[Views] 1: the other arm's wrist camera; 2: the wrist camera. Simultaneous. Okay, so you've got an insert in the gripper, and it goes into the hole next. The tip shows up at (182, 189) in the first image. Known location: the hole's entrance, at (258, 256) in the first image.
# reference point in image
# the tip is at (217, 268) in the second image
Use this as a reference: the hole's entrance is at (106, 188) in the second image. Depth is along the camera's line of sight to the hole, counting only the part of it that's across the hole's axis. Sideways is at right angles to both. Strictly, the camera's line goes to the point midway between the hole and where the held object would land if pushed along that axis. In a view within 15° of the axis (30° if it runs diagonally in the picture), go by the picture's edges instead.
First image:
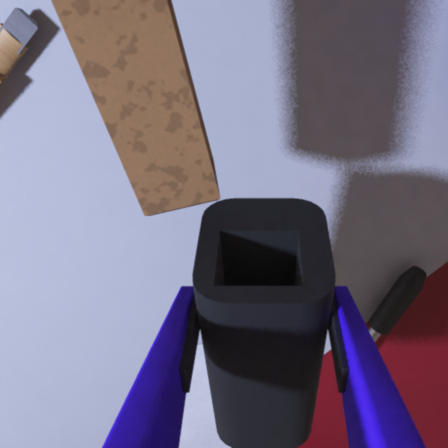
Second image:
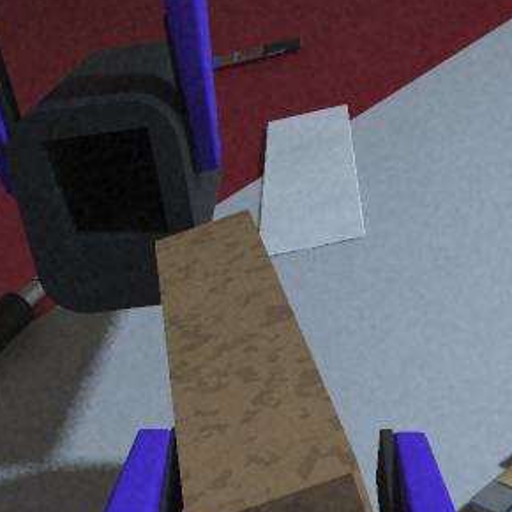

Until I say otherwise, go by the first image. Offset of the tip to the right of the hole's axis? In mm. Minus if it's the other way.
-17.3
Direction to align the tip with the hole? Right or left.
Right
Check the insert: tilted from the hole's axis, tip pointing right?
Yes
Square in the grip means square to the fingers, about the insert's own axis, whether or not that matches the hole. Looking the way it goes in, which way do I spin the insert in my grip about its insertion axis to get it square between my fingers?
Clockwise
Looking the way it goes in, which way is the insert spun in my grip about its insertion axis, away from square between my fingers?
Counterclockwise
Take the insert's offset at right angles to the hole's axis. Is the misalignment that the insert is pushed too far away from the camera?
Yes
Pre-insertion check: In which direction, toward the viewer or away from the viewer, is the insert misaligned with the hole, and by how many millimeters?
Away from the viewer, 17.8 mm
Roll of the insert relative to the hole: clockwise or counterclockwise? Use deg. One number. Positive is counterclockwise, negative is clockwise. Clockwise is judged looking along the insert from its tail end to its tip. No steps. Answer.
+9.7
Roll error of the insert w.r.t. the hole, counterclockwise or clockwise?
Counterclockwise
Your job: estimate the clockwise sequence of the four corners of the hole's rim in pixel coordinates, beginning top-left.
(219, 230), (298, 230), (303, 286), (213, 286)
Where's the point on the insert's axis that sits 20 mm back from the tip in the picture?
(156, 112)
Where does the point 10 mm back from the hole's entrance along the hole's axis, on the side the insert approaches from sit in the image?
(258, 222)
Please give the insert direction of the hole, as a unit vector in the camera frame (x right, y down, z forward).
[0.00, 0.70, 0.71]
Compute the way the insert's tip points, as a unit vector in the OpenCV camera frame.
[0.15, 0.68, 0.71]
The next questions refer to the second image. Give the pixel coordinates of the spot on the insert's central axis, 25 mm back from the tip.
(230, 316)
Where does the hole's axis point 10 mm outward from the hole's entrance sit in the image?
(97, 203)
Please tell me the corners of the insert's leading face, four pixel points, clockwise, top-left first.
(160, 243), (244, 213), (272, 293), (191, 321)
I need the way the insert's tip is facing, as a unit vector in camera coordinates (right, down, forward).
[-0.16, -0.49, 0.86]
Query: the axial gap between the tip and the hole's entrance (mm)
8.7
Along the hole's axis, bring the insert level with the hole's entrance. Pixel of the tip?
(220, 253)
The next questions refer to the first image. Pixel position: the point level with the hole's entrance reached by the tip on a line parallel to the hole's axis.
(186, 217)
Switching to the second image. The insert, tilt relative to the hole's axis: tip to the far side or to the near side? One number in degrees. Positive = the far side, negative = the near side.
+5.0
